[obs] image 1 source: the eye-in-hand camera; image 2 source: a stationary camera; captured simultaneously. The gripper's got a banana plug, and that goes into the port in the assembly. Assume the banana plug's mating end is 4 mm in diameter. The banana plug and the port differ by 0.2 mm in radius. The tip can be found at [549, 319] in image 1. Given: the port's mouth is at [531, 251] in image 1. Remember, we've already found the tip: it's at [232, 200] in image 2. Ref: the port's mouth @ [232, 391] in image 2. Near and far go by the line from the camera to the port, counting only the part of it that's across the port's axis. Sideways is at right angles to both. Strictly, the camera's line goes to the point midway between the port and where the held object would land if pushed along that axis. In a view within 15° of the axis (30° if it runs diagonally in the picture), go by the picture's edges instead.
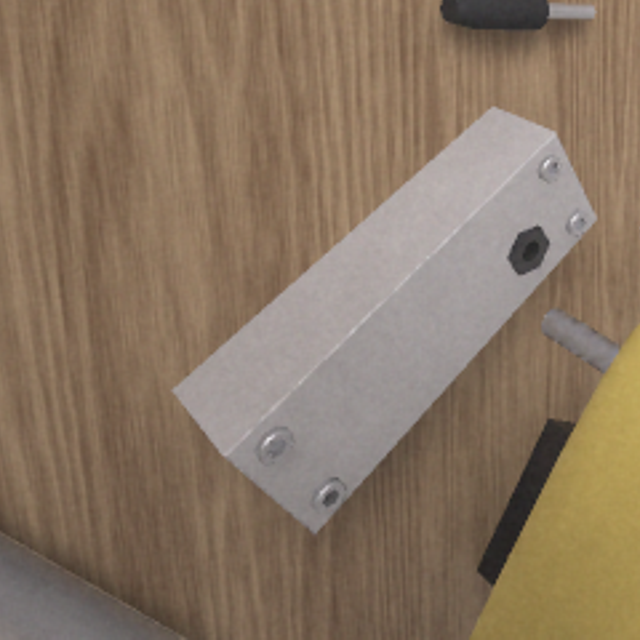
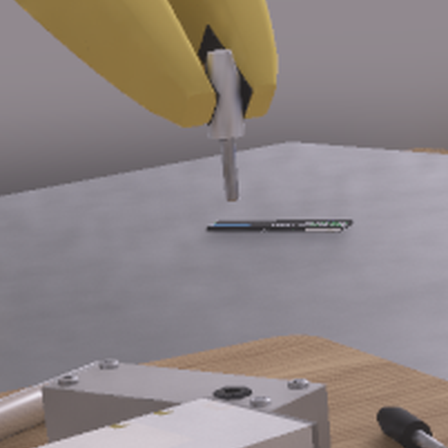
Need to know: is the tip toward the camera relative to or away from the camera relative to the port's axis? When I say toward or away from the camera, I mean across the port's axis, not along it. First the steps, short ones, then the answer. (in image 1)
Image 1: tip at [549, 319], port at [531, 251]
Image 2: tip at [232, 200], port at [232, 391]
Let g be the gap along the axis, d the offset away from image 1's camera, and s the offset downward in image 1
s ≈ 7.8 mm
In image 1 it looks 7.1 mm out along the axis: 0.75 g + 0.67 d - 0.02 s = 7.1
In image 2 it looks 53.1 mm out along the axis: 0.97 g - 0.25 d + 0.08 s = 53.1
Solving: g = 44.2 mm, d = -38.6 mm
So: Toward
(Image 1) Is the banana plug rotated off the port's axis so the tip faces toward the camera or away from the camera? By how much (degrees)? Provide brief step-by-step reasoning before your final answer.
Tip at [549, 319]
10 mm back along its center line: [598, 351]
If it were straight, that would be at [598, 351]
The difference has a component of 0.0 px toward the camera
At about 4.24 px/mm, that's 0.0 / 4.24 = 0.0 mm
Its rear end leans asin(0.0 / 10) = 0° that way
So: 0°
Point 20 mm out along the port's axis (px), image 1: [596, 288]
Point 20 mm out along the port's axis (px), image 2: [225, 318]
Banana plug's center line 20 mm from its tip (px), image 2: [226, 129]
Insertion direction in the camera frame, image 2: [0.07, 0.94, 0.32]
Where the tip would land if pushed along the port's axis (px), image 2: [246, 354]
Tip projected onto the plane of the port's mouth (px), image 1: [382, 213]
